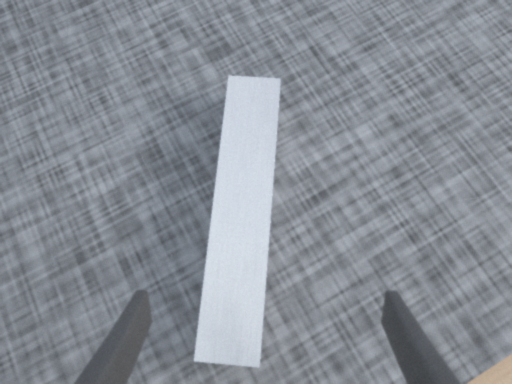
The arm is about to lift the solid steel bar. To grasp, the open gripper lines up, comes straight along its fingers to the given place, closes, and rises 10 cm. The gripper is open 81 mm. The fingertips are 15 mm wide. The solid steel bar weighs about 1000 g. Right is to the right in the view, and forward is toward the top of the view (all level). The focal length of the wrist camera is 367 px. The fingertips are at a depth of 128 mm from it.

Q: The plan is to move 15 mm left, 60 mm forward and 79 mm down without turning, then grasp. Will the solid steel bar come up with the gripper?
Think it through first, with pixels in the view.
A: Open fingertips: [172, 201] and [306, 201]
Their height above the table: 11 mm
Way in: clear.
The fingers overlap it by 23 mm from their tips.
Width at the pads: 34 mm
Once gripped, the pads press on it head-on.
Weight: about 1000 g
Center of mass: [243, 209]
The pads can hold that.
Answer: Yes

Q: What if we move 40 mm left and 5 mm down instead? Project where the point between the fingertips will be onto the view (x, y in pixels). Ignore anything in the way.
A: [157, 307]
